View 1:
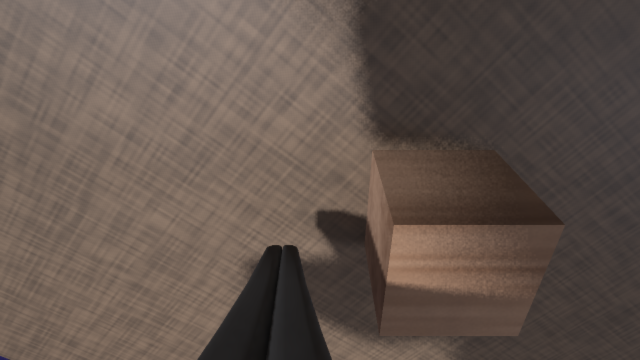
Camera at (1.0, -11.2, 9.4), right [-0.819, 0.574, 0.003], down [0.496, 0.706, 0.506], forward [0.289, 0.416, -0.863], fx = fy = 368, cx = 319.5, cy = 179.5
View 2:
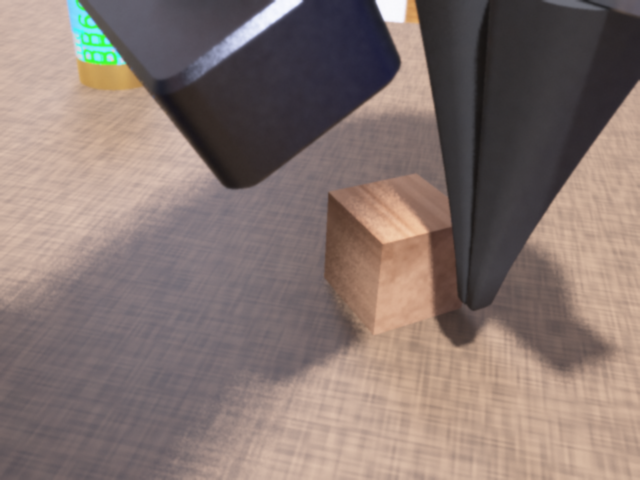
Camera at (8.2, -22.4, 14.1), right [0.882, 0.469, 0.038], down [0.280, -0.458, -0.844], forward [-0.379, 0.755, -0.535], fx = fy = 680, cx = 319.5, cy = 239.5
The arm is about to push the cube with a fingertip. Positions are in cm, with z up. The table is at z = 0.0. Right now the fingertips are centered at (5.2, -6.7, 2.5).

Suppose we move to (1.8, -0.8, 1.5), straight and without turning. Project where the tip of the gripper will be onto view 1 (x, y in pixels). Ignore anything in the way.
(488, 301)

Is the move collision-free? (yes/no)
no

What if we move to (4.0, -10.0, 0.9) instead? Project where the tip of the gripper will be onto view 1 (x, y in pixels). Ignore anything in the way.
(241, 99)

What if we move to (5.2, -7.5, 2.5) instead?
(262, 232)

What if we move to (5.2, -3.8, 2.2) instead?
(345, 310)

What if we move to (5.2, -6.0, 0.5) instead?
(302, 223)

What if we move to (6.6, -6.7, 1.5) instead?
(248, 251)
